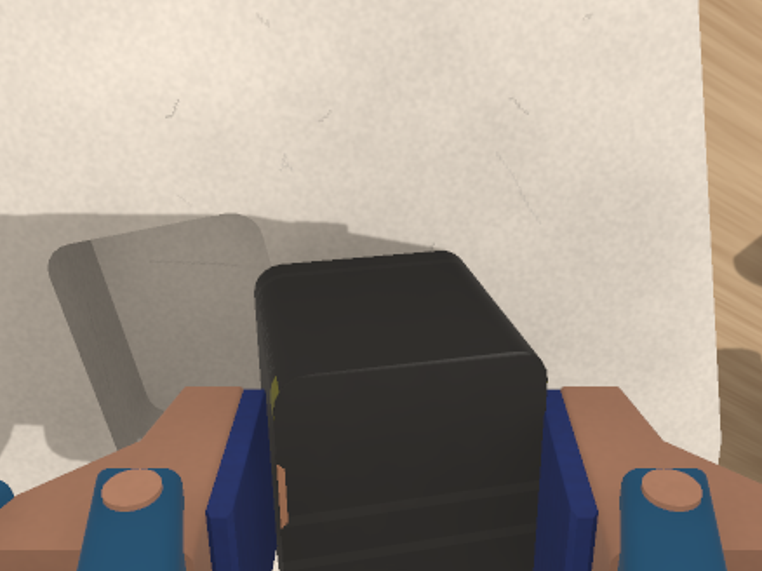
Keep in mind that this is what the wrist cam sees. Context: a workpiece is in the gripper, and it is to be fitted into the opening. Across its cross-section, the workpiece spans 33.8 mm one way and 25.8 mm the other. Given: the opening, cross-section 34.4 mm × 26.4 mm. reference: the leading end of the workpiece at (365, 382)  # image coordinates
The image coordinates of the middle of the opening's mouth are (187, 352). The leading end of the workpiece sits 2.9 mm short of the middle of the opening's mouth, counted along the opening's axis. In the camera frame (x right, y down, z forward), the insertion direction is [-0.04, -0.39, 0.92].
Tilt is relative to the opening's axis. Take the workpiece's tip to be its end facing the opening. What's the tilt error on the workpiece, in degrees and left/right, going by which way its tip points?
10° left

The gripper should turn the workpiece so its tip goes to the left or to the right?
So the tip goes to the right.

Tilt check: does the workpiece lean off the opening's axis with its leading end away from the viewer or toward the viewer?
Away

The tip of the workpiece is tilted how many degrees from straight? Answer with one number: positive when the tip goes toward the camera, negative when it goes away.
-4°

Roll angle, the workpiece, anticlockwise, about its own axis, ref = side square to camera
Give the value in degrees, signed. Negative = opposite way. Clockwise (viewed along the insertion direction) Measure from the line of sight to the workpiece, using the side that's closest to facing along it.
-17

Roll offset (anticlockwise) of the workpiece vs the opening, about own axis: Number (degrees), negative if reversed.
-11

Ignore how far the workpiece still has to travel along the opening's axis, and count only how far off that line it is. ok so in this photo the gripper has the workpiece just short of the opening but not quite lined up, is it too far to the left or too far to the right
too far to the right

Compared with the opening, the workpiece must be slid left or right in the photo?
Left
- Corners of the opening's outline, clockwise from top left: (38, 249), (255, 207), (320, 444), (128, 480)
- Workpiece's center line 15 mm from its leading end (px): (389, 448)
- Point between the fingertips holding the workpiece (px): (401, 469)
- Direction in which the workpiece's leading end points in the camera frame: [-0.22, -0.35, 0.91]
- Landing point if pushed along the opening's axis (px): (364, 370)
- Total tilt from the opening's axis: 10°
